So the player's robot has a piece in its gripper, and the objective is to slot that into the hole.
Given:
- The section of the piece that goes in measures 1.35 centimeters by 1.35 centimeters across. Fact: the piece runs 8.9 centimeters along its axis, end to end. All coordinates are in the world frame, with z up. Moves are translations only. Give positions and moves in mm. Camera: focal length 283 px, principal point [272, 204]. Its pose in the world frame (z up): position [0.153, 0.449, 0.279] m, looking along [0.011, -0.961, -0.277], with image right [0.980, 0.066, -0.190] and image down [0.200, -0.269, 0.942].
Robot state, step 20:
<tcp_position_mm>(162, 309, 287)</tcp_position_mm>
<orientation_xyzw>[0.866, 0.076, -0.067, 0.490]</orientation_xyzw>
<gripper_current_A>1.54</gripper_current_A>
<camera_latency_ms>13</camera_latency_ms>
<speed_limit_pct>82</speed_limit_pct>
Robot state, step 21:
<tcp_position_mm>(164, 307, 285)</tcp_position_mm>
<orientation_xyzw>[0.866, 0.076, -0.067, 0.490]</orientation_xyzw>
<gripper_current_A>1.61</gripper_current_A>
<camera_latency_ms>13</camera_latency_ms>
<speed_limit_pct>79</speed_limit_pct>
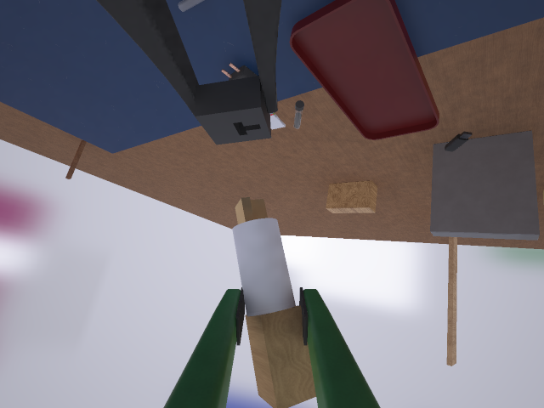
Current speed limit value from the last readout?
79%
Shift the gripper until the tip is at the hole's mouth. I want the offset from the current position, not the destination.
(-11, -3, -43)
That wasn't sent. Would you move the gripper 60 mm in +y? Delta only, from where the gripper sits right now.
(0, 60, 0)
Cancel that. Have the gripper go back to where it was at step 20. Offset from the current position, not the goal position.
(-2, 2, 2)
